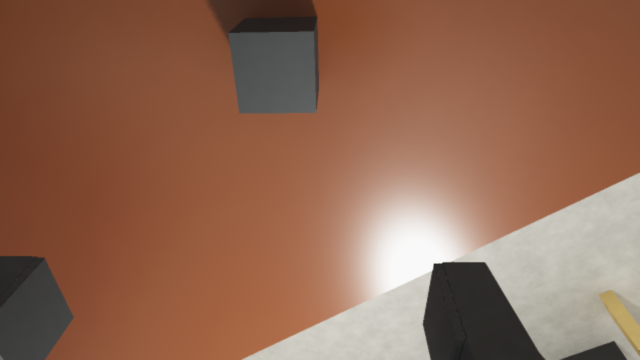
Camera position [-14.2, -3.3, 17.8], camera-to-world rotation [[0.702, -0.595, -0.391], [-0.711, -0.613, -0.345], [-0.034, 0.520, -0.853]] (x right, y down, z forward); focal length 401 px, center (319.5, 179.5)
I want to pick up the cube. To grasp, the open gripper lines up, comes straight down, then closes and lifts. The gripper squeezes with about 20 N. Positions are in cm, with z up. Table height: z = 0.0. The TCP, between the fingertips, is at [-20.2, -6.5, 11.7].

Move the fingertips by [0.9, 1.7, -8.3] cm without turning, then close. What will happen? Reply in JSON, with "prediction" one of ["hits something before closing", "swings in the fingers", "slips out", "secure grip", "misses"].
{"prediction": "misses"}

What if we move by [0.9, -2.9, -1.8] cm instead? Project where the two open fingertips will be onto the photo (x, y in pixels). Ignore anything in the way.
[214, 276] and [509, 280]

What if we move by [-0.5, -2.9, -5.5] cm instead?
[217, 222] and [436, 224]

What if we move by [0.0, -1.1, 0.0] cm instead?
[107, 314] and [459, 320]

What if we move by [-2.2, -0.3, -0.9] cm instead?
[53, 310] and [356, 315]

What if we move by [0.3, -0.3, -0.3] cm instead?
[87, 278] and [444, 283]

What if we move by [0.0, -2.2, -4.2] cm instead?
[199, 226] and [444, 228]
